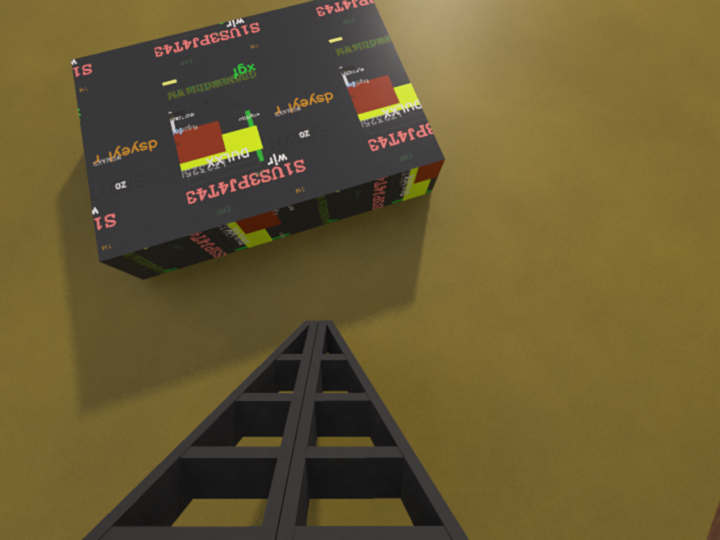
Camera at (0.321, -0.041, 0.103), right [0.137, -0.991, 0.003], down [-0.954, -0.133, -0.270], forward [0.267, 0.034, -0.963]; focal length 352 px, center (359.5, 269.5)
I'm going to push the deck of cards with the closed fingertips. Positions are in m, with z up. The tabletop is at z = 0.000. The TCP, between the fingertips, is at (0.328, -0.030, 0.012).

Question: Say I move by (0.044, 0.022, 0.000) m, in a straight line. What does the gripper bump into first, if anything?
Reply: The deck of cards

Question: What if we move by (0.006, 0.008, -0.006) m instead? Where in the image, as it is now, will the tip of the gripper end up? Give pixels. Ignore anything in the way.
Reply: (296, 309)

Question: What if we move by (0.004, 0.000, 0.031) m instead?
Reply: (303, 295)

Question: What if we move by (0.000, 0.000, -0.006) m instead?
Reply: (321, 336)
